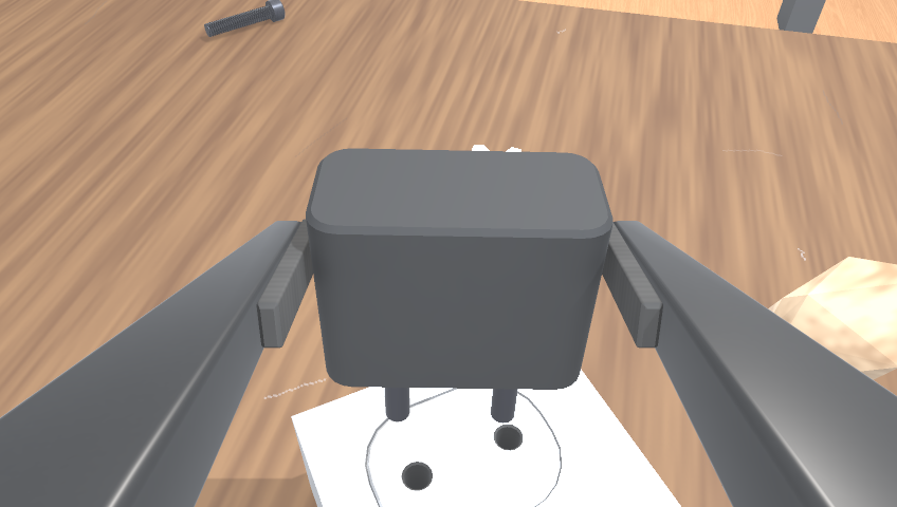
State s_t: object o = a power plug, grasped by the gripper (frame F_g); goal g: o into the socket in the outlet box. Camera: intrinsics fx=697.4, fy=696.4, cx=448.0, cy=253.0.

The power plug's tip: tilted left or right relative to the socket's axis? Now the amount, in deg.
left, 1°
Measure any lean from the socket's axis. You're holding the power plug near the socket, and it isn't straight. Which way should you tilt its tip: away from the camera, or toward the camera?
away
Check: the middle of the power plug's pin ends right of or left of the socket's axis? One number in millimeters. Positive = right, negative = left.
-3
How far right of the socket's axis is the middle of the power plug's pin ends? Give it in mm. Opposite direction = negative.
-3
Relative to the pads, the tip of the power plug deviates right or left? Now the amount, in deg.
left, 1°
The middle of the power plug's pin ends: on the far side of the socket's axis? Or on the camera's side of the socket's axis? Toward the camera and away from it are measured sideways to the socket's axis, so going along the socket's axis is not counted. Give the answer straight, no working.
far side
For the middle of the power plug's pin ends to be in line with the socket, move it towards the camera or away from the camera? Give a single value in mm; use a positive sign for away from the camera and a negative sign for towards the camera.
-3
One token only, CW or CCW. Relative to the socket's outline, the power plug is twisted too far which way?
CW
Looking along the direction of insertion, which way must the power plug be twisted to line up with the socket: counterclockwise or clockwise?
counterclockwise
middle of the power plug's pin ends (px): [450, 414]
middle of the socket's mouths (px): [463, 456]
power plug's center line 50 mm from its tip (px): [459, 187]
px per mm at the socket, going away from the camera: 4.9
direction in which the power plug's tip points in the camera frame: [-0.02, 0.77, 0.64]
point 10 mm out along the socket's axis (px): [465, 427]
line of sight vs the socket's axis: 29°
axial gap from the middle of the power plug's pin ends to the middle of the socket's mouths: 9 mm
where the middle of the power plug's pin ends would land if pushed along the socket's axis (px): [449, 439]
